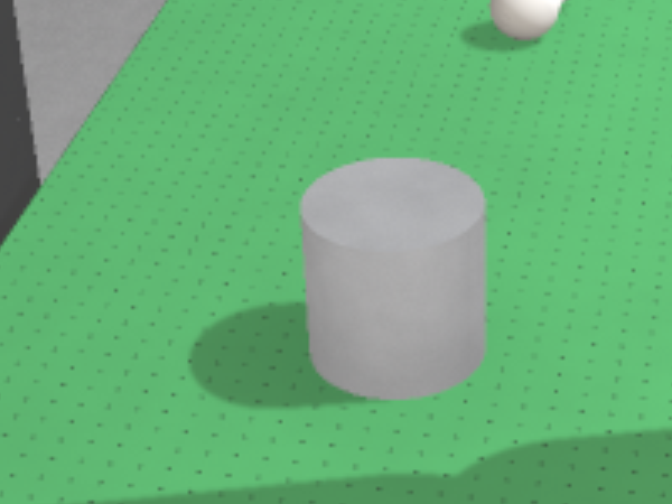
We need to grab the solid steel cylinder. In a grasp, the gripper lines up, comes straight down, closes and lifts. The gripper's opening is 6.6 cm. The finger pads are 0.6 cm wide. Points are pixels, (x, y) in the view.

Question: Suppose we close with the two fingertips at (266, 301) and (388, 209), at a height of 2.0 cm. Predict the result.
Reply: A finger catches its edge, and pushes it aside.
